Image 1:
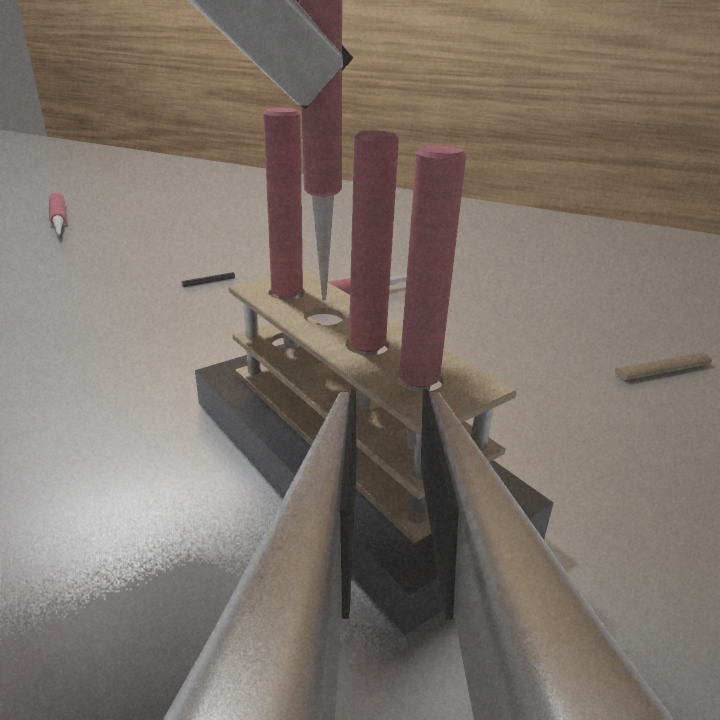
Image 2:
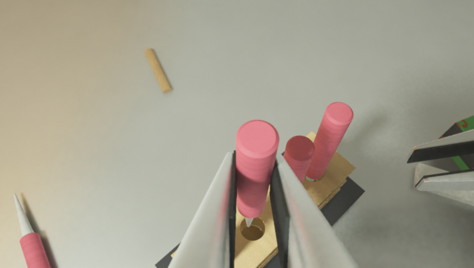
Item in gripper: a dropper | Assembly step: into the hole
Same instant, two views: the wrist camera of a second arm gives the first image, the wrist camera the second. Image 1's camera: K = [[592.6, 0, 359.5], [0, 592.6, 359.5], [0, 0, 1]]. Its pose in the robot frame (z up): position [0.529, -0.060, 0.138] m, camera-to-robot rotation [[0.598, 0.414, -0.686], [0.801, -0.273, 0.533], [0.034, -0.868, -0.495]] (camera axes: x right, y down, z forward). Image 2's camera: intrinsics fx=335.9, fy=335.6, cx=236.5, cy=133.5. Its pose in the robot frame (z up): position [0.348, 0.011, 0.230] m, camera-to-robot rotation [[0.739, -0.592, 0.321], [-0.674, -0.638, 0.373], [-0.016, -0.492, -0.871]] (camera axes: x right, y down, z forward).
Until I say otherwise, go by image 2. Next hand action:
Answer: Shift the dropper 2.3 mm right. Then push it straight in.
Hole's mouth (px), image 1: [323, 316]
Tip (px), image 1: [324, 299]
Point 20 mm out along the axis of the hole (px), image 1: [324, 258]
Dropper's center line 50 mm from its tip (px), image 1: [322, 140]
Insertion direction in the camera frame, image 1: [-0.03, 0.87, 0.50]
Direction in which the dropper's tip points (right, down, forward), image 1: [-0.02, 0.86, 0.50]
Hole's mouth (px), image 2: [252, 227]
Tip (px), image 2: [248, 225]
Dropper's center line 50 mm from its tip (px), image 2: [251, 194]
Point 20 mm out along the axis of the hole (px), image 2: [253, 217]
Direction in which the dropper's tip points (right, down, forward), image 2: [0.00, 0.48, 0.88]
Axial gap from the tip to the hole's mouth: 5.0 mm
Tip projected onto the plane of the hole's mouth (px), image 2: [248, 228]
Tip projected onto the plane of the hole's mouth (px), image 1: [324, 313]
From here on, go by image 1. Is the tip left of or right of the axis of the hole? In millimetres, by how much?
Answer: Right, 0.1 mm
